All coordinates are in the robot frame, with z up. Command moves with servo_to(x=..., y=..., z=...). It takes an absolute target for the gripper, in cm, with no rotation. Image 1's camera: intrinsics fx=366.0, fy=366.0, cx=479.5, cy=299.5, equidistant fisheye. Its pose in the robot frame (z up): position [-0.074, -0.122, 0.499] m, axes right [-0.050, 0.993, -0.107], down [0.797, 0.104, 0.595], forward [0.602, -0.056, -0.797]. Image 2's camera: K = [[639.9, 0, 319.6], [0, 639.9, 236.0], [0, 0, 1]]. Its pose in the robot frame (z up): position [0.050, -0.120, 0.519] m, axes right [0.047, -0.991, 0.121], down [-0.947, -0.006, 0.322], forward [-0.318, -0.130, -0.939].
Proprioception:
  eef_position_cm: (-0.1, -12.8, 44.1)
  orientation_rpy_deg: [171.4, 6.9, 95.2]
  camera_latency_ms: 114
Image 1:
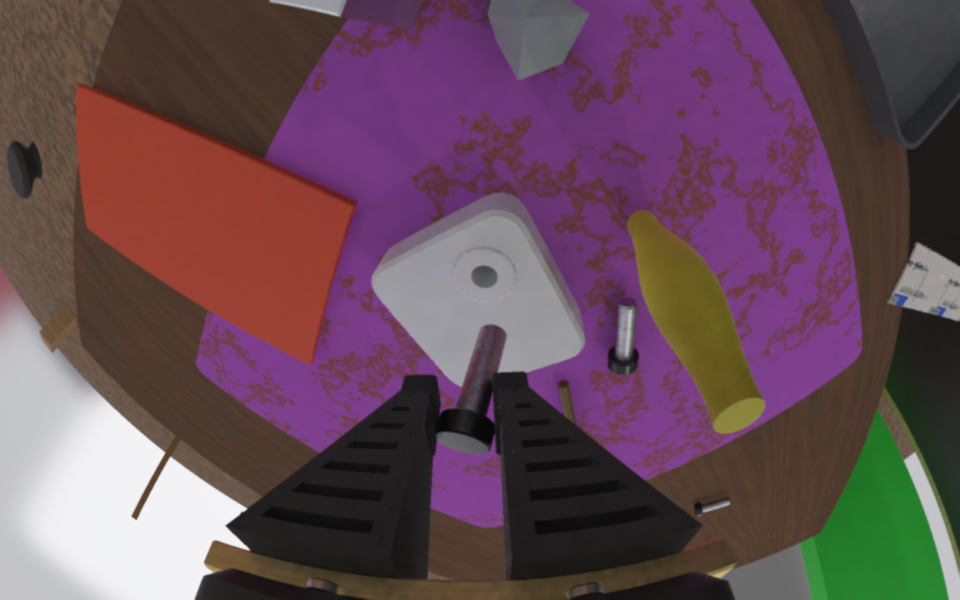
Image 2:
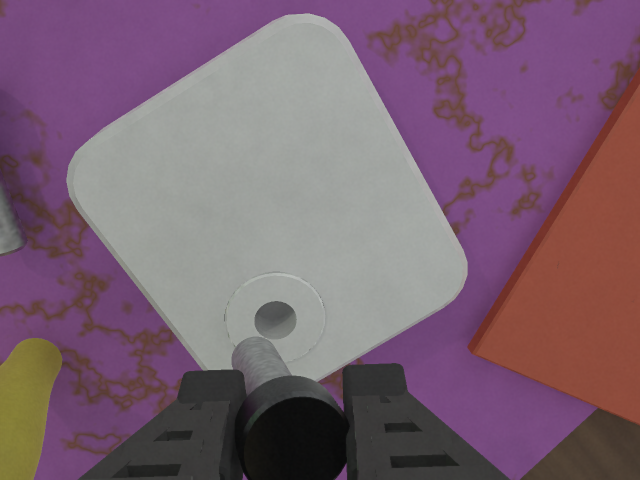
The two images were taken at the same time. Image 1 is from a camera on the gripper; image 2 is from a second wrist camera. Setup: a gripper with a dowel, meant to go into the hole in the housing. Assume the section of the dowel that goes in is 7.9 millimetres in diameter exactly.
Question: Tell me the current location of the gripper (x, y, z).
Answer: (-0.1, -12.8, 44.1)

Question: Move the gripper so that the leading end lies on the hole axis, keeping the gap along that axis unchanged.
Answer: servo_to(x=-0.5, y=-13.3, z=44.1)
